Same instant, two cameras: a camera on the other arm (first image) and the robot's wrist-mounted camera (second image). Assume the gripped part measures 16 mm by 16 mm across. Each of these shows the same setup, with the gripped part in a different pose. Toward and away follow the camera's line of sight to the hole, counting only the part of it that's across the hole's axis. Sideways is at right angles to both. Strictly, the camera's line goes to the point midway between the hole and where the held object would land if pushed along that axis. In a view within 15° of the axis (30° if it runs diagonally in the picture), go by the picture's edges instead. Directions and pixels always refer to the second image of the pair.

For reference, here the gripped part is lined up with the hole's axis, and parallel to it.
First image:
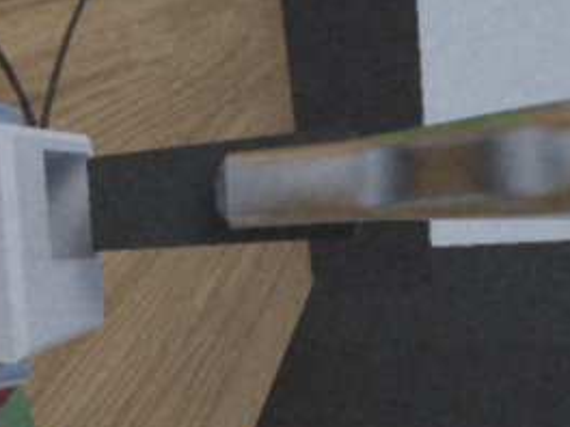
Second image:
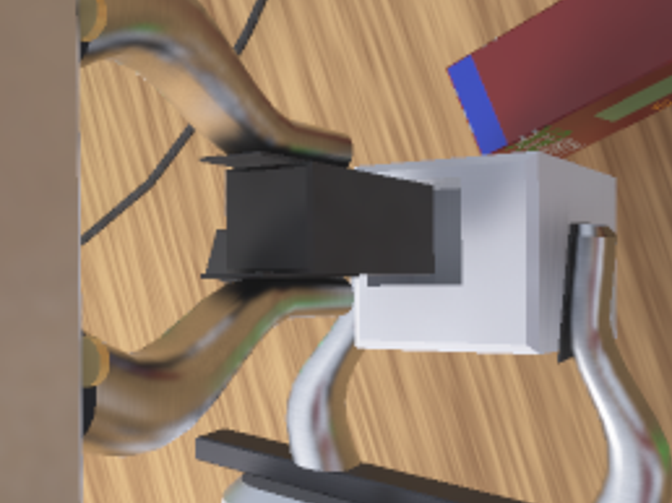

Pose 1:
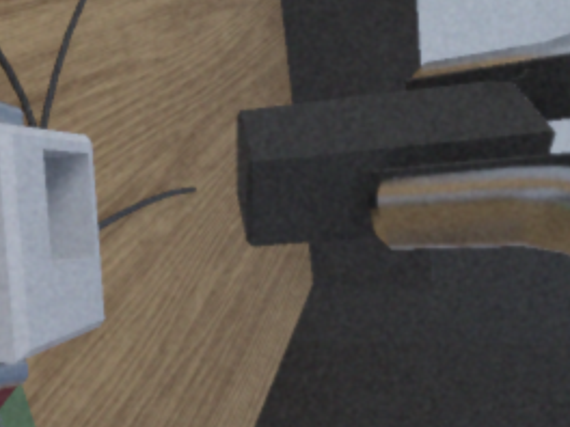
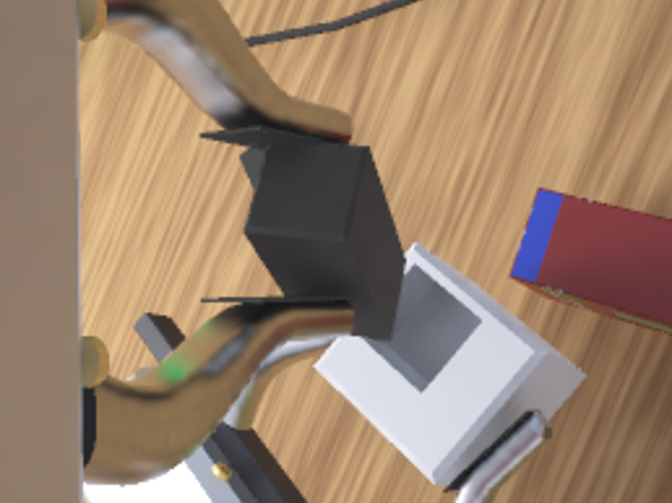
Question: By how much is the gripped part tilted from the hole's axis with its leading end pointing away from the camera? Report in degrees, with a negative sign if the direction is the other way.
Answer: 4
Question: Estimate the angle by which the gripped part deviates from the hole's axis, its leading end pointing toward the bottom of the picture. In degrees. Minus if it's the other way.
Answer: 16
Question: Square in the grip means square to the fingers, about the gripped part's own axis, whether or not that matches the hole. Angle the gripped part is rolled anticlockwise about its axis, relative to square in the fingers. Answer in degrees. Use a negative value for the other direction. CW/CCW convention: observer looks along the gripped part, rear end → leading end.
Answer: -7
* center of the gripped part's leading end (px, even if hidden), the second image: (357, 296)
